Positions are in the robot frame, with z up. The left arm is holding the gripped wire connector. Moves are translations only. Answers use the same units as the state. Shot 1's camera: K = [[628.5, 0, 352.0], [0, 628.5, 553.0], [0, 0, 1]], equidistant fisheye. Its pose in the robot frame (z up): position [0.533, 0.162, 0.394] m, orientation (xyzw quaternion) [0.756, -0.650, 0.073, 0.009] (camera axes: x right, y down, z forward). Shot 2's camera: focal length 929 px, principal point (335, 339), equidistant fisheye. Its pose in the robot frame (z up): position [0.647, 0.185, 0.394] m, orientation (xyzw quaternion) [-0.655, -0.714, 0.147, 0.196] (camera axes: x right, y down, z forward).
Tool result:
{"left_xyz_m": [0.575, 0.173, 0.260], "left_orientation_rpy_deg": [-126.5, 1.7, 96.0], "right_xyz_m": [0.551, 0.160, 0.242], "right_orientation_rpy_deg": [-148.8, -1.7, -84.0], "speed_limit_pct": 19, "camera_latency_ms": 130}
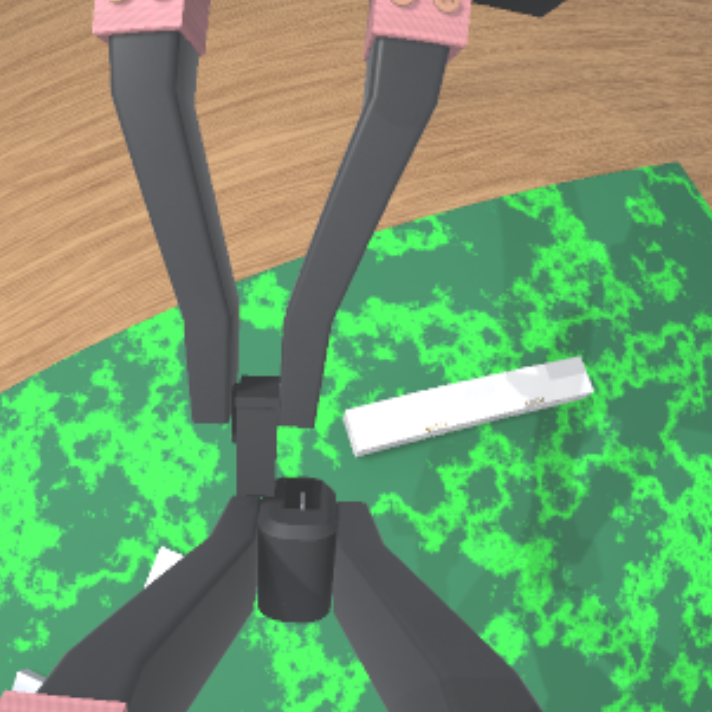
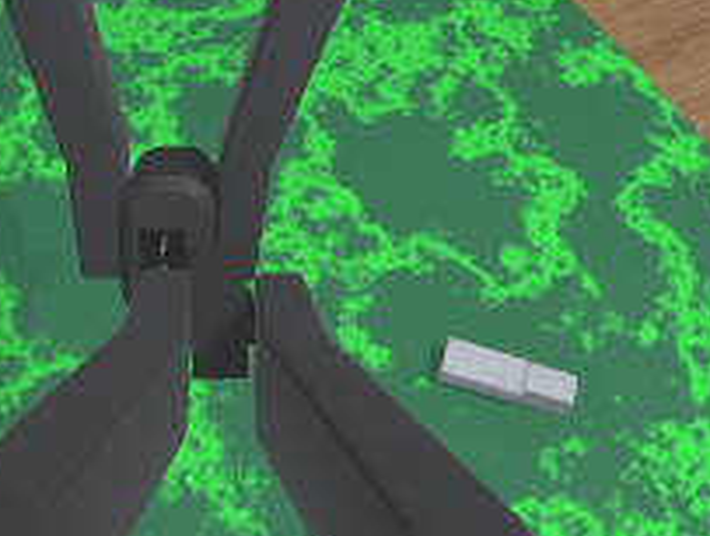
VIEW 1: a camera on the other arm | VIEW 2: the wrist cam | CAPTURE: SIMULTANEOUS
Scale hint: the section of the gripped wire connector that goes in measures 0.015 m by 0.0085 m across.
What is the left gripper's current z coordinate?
0.260
